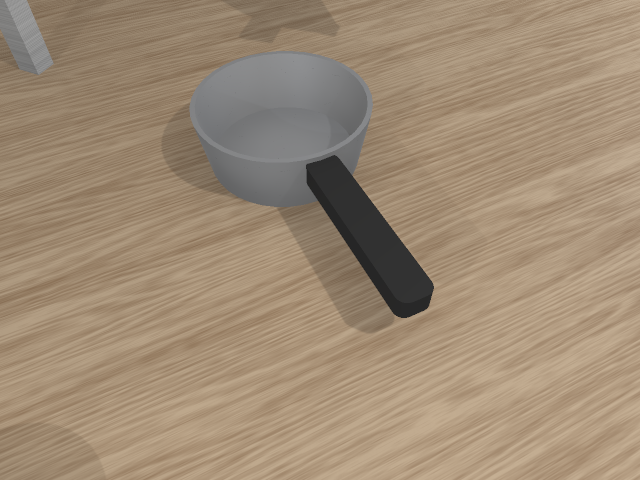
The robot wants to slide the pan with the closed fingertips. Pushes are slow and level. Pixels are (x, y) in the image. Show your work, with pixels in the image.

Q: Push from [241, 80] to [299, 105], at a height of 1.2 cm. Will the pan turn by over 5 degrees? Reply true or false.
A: Center of mass: [288, 142]
Looking along the push, its line passes 4.6 cm left of the center of mass.
Pushing on the left turns it clockwise.
Answer: true
